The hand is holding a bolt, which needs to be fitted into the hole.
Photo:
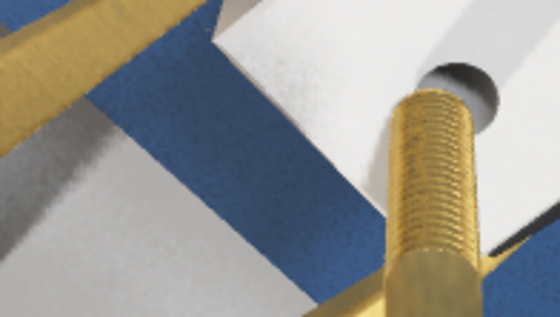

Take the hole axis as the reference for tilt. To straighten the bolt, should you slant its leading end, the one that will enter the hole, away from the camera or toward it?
away
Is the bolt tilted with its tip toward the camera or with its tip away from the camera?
It's tilted 2° with its tip toward the camera.
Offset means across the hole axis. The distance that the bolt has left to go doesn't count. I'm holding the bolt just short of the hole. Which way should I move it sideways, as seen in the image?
Right.
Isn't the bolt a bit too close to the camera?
No
